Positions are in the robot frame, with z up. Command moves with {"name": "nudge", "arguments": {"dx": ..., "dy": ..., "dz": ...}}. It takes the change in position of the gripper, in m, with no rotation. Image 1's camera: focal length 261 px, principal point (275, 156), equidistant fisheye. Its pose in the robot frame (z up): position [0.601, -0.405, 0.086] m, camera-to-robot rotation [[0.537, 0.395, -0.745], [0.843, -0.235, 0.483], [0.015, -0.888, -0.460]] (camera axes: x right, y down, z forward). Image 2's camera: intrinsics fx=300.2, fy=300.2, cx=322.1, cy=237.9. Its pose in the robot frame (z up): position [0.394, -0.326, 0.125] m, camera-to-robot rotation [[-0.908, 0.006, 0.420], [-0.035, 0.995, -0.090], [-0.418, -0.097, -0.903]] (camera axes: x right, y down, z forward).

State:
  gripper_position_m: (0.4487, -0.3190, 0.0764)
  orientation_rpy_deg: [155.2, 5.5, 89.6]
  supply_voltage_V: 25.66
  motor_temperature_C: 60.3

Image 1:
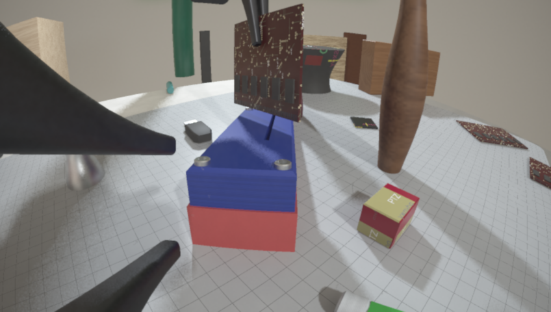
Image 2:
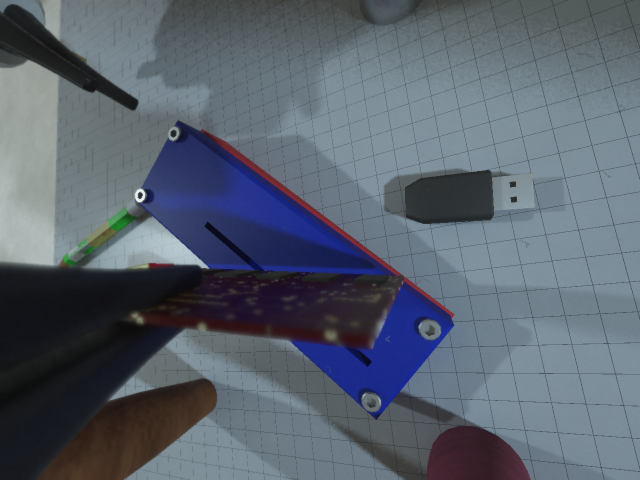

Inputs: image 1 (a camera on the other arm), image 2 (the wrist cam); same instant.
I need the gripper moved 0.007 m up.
{"name": "nudge", "arguments": {"dx": 0.0000, "dy": 0.0000, "dz": 0.0070}}
